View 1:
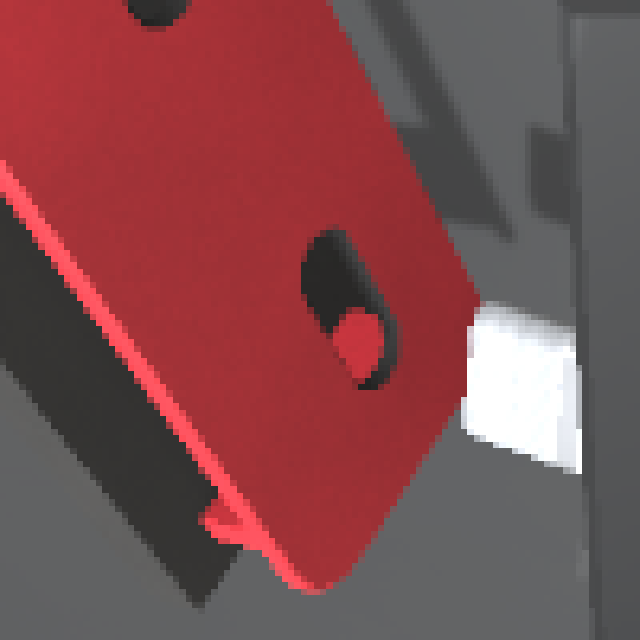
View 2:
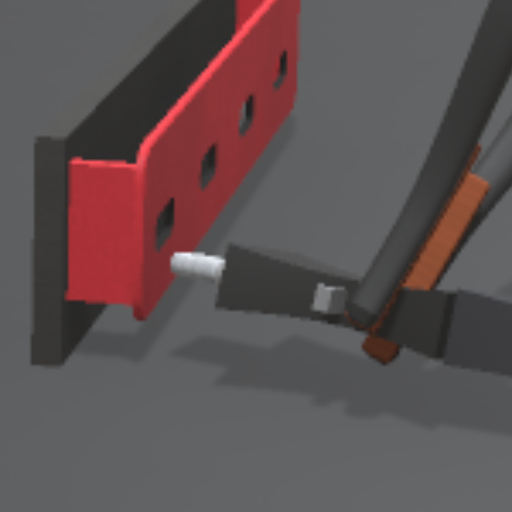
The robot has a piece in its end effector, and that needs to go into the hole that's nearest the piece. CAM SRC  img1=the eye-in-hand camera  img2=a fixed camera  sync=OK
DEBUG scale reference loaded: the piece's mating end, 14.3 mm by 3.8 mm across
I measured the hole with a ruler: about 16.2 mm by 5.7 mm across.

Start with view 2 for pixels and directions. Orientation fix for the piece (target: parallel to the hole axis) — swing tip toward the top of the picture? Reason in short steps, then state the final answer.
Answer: Tip at x=188, y=264
50 mm back along its center line: x=461, y=326
If it were straight, that would be at x=484, y=289
The difference has a component of 38.2 px toward the bottom of the picture
At about 6.15 px/mm, that's 38.2 / 6.15 = 6.2 mm
Its rear end leans asin(6.2 / 50) = 7° that way, so its tip points toward the top of the picture
Answer: No
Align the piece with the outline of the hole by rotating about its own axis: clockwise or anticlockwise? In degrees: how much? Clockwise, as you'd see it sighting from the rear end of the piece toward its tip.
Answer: 17° anticlockwise
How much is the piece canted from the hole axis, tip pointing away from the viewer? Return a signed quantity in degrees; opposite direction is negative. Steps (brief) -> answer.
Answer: If it were straight, the piece would be seen about 80° from end-on
It's seen about 65° from end-on
Its rear end leans 80 - 65 = 15° toward the viewer, so its tip points away from the viewer
Answer: 15
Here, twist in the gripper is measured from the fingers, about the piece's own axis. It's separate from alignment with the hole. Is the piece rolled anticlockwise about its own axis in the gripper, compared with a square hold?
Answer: Yes
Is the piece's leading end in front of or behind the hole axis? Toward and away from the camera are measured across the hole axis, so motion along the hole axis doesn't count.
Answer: In front
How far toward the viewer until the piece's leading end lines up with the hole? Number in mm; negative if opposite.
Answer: -8.5
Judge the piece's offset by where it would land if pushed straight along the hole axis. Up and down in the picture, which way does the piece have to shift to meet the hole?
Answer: Up
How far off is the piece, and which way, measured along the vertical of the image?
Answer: 6.3 mm toward the bottom
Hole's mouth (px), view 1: x=352, y=311
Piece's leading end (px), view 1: x=477, y=366
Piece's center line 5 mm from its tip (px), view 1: x=530, y=385
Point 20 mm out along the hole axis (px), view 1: x=558, y=355
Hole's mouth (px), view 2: x=165, y=224
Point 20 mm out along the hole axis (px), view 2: x=279, y=234
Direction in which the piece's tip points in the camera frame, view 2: [-0.87, -0.16, 0.47]
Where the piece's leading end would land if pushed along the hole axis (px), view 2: x=152, y=261
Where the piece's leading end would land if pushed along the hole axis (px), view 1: x=418, y=353
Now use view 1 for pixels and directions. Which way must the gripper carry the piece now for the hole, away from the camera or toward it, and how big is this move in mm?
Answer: Toward the camera, 10.3 mm.
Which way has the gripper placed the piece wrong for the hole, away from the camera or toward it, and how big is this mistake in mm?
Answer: Away from the camera, 10.3 mm.
